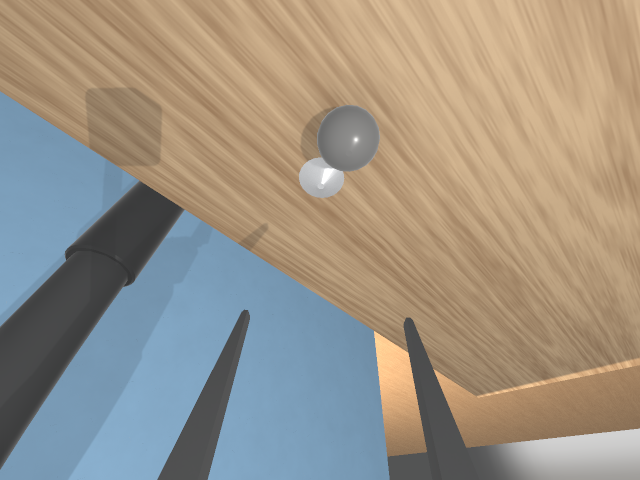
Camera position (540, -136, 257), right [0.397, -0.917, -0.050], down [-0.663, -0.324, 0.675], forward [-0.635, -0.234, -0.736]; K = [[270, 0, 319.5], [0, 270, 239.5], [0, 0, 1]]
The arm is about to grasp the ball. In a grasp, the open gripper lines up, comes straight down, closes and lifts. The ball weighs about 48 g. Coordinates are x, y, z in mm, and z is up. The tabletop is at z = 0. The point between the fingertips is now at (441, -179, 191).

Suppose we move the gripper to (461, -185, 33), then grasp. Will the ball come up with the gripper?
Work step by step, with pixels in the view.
Open fingertips: (307, 139) and (391, 141)
Their height above the table: 33 mm
Way in: clear.
The fingers overlap it by 20 mm from their tips.
Width at the pads: 50 mm
Once gripped, the pads press on it about 10° from head-on.
Weight: about 48 g
Center of mass: (347, 139), 2 mm horizontally from the middle of where it's gripped
The pads can hold that.
Answer: Yes

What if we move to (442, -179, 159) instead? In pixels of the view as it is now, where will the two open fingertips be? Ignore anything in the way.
(263, 261) and (394, 266)

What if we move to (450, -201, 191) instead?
(301, 316) and (459, 323)
